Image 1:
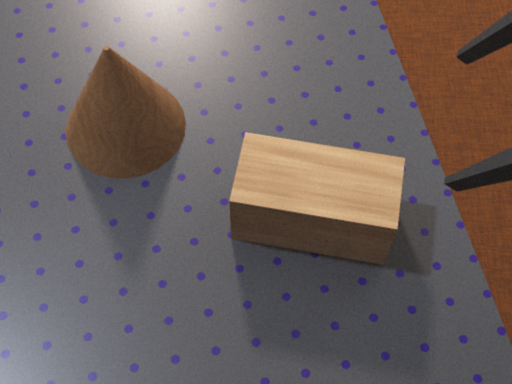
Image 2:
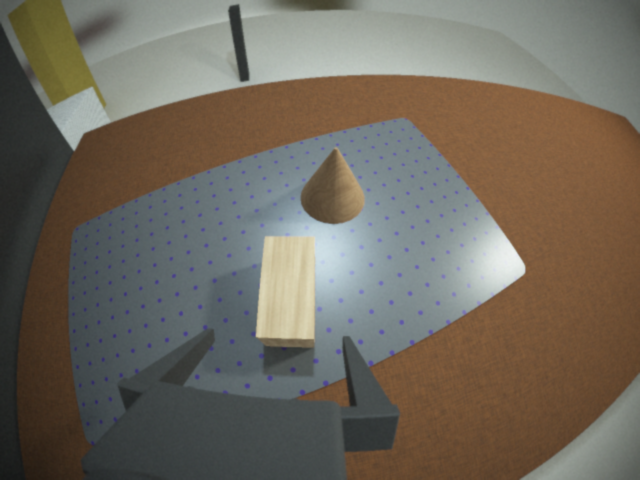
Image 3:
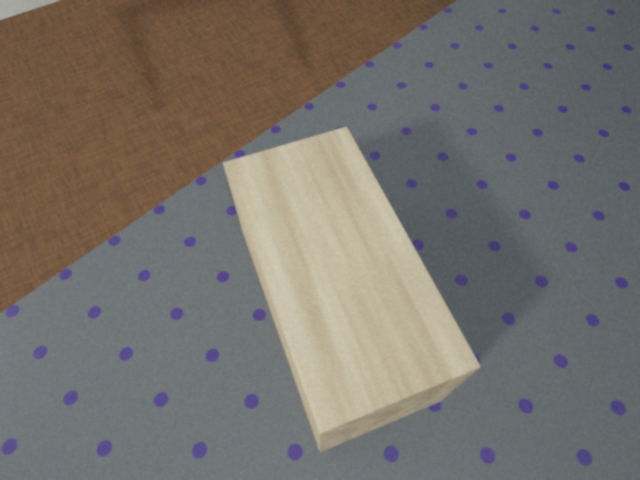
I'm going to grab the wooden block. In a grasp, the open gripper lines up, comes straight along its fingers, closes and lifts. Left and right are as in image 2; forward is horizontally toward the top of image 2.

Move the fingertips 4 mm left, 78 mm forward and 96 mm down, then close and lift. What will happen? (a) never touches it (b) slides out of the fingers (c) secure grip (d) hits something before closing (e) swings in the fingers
c
